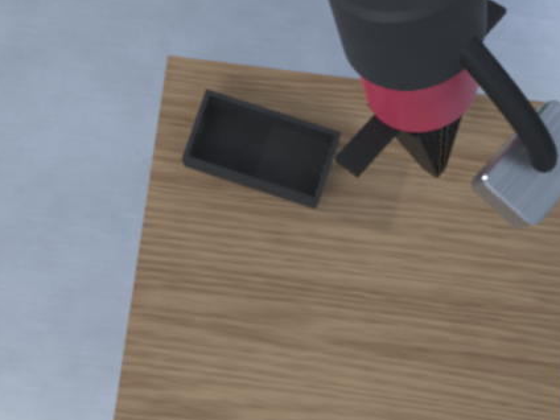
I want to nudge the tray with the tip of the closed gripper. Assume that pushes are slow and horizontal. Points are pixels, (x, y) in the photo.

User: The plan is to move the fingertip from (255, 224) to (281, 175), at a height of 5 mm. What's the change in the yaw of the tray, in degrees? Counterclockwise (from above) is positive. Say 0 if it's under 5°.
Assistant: 17

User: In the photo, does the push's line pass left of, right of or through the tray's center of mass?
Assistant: Right of it

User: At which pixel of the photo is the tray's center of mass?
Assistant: (261, 150)
